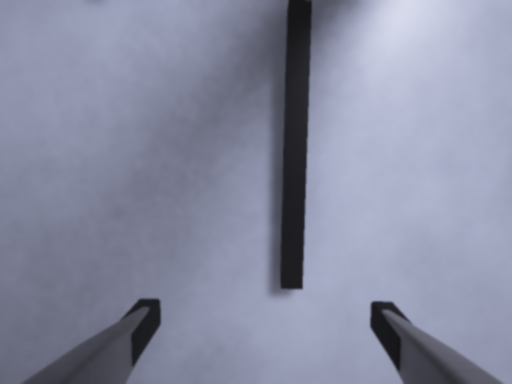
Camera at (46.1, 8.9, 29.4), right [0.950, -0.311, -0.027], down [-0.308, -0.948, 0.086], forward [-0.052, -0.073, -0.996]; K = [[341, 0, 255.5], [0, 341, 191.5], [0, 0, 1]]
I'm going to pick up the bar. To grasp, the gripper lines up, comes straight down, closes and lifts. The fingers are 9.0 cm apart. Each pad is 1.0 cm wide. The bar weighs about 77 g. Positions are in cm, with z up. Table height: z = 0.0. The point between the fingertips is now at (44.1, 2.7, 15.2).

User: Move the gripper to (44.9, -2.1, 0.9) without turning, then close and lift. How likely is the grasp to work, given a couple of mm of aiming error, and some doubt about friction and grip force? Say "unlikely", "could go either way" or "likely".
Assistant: could go either way
